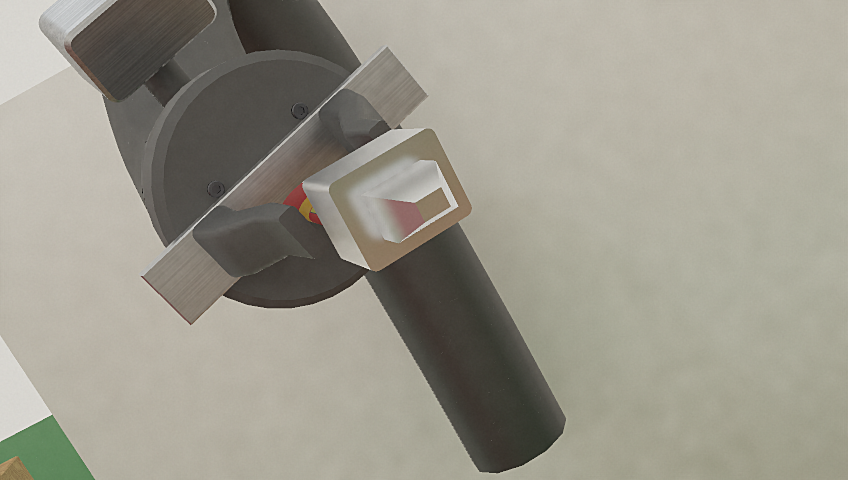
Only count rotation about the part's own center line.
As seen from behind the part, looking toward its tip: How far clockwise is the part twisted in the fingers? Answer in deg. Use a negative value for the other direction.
-14
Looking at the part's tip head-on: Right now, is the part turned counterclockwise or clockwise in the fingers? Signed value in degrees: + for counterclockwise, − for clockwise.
-14
